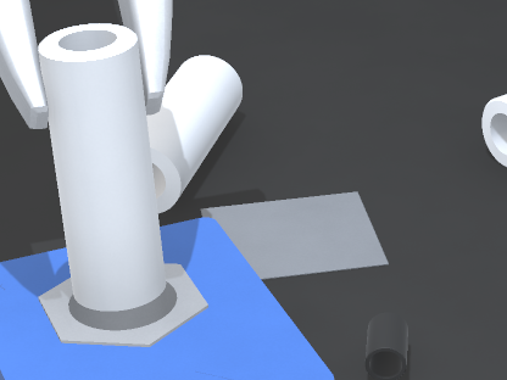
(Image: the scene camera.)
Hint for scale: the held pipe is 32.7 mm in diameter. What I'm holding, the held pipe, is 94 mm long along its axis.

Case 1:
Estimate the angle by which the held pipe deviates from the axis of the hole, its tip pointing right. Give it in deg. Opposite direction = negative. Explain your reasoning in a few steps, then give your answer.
Tip at (119, 287)
50 mm back along its center line: (103, 160)
If it were straight, that would be at (108, 162)
The difference has a component of 5.3 px left
At about 2.97 px/mm, that's 5.3 / 2.97 = 1.8 mm
Its upper end leans asin(1.8 / 50) = 2° that way, so its tip points right
=> 2

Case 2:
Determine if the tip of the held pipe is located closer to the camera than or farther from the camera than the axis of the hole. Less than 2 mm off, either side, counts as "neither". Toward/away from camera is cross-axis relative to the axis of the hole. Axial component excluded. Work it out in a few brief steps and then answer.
Tip at (119, 287), hole at (122, 300)
Gap along the axis ≈ 2.6 mm
Pushed straight in, it lands at (120, 294)
Its miss has a component of 7.0 px farther from the camera
Scale that way ≈ 1.49 px/mm
Offset = 7.0 / 1.49 = 4.7 mm
=> Farther

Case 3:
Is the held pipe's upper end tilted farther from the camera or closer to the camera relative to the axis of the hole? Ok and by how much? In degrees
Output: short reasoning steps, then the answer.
If it were straight, the held pipe would be seen about 59° from end-on
It's seen about 61° from end-on
Its upper end leans 61 - 59 = 2° farther from the camera, so its tip points closer to the camera
=> 2° farther
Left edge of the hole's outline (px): (68, 306)
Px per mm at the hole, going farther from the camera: 1.5
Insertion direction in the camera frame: [0.01, 0.89, 0.45]
